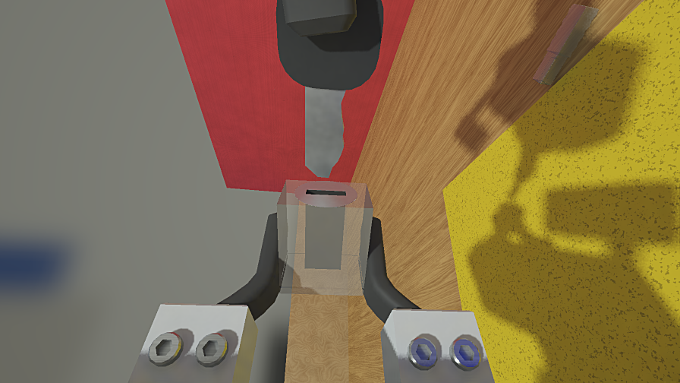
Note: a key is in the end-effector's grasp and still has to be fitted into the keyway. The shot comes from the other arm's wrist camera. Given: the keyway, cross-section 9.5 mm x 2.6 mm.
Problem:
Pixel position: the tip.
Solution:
(323, 175)
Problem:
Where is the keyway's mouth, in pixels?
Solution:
(326, 192)
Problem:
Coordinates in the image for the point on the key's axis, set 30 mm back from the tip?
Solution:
(329, 42)
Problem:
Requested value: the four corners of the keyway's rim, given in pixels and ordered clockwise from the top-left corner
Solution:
(306, 189), (345, 191), (346, 196), (305, 194)
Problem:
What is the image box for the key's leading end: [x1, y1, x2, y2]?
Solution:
[317, 172, 329, 177]
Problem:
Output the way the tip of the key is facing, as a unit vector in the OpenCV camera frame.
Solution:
[-0.07, 0.81, 0.58]
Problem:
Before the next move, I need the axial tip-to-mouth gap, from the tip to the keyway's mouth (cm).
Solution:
0.25 cm
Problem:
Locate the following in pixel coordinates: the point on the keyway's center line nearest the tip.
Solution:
(326, 183)
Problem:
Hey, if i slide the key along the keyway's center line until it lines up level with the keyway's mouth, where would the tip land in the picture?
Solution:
(323, 184)
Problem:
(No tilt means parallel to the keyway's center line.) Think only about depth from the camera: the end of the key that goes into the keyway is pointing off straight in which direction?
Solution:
Away from the camera
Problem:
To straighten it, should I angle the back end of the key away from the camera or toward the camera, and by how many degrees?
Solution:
Away from the camera, 11 degrees
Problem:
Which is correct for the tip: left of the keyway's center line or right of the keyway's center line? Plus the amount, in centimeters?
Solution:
left, 0.08 cm
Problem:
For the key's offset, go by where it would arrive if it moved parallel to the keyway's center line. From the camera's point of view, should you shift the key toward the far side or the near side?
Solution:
The near side
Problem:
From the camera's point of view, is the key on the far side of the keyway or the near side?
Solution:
The far side
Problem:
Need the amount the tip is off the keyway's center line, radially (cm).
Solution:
0.51 cm
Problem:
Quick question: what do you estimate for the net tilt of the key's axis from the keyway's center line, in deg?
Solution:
11°
